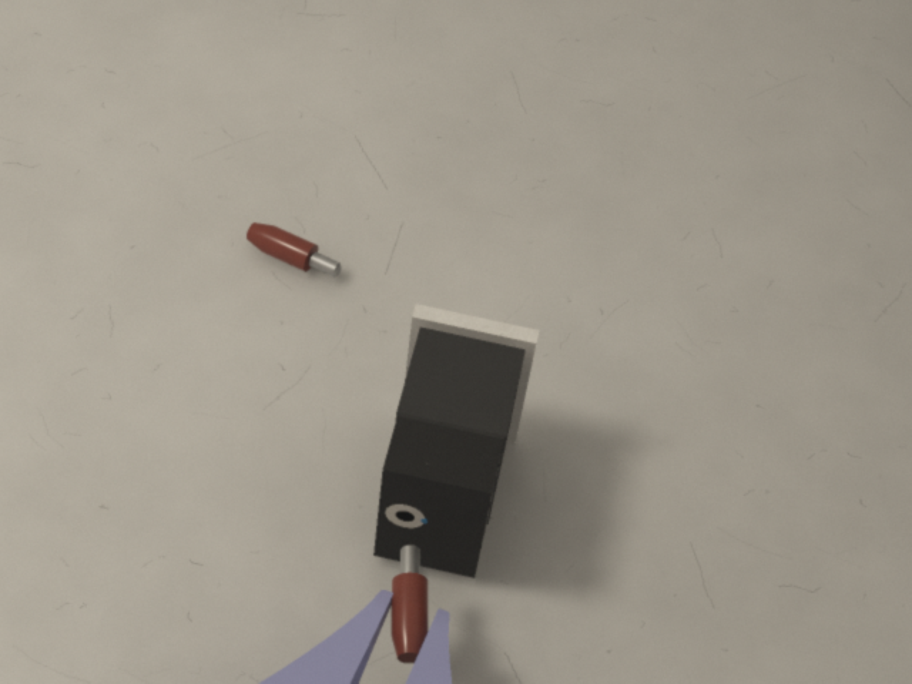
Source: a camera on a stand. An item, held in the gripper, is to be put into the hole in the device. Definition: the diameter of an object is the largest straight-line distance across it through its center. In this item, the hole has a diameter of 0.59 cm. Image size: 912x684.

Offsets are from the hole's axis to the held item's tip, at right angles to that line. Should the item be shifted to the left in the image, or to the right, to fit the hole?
It should be shifted to the left.
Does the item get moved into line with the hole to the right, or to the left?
left
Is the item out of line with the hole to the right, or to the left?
right
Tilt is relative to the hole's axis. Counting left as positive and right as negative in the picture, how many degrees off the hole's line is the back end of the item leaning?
-12°
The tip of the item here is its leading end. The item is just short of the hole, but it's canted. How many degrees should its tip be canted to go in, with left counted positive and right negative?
-12°
